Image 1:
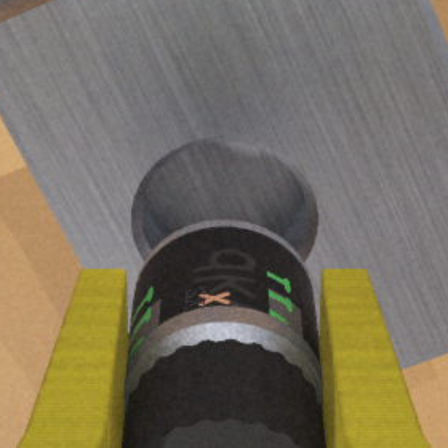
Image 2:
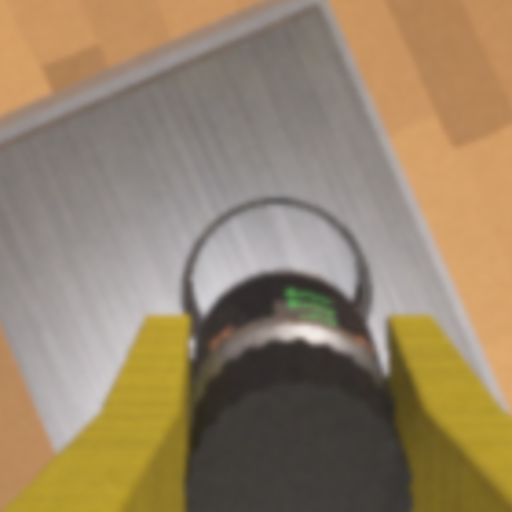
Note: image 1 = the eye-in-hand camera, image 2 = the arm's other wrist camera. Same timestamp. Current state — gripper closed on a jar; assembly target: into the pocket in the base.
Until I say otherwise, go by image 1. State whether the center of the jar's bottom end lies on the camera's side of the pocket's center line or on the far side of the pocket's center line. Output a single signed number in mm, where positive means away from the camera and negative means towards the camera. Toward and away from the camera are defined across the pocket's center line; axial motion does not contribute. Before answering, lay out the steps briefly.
Image 1: leading end at [223, 288], pocket at [224, 221]
Image 2: leading end at [283, 355], pocket at [276, 293]
Let g be the gap along the axis, d the offset away from image 1's camera, and s the offset to the right in image 1
s ≈ -0.1 mm
In image 1 it looks 7.8 mm out along the axis: 0.49 g + 0.87 d = 7.8
In image 2 it looks 6.8 mm out along the axis: 0.28 g - 0.96 d - 0.11 s = 6.8
Solving: g = 18.8 mm, d = -1.6 mm
=> -1.6
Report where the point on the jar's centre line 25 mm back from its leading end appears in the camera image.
[223, 428]
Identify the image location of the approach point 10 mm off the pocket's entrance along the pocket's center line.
[224, 261]
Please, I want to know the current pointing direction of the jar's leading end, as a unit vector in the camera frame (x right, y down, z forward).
[0.00, -0.35, 0.94]
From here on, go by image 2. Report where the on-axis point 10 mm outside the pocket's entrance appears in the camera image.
[279, 317]
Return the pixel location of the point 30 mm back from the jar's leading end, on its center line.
[295, 466]
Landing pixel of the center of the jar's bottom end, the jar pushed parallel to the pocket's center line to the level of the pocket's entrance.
[277, 306]
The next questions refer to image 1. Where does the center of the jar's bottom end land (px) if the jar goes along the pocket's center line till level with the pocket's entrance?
[223, 210]
